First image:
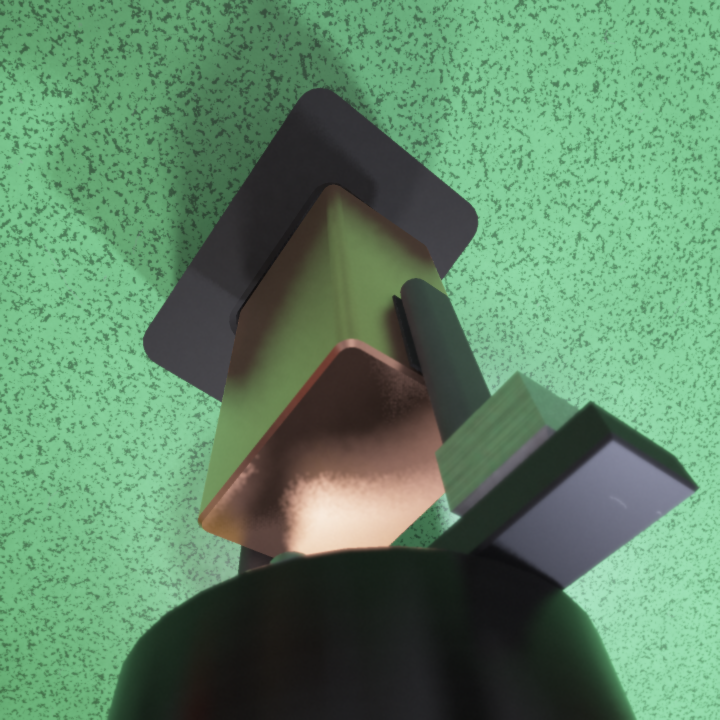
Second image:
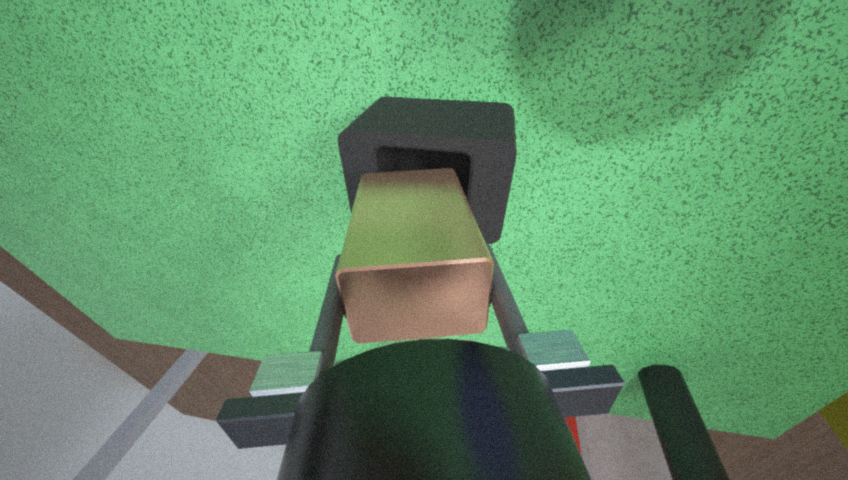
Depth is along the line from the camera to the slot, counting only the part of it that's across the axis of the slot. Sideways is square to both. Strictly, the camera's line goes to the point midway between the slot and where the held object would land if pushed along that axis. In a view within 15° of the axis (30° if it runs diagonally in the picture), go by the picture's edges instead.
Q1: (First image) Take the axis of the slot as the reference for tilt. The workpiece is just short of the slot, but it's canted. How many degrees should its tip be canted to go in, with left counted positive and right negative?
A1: +4°
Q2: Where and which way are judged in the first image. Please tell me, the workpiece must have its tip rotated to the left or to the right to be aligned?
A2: To the left.
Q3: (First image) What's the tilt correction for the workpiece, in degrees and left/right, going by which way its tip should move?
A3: 4° left
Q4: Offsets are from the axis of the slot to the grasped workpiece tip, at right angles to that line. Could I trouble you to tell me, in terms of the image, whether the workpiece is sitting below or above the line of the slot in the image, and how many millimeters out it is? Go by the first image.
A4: Above, 5.1 mm
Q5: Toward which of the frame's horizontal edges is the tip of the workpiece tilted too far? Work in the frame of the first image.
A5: Toward the top edge
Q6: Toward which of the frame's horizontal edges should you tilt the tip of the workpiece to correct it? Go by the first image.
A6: Toward the bottom edge
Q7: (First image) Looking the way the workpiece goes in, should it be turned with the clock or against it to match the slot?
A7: With it
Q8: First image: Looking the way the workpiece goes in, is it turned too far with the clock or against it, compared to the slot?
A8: Against it
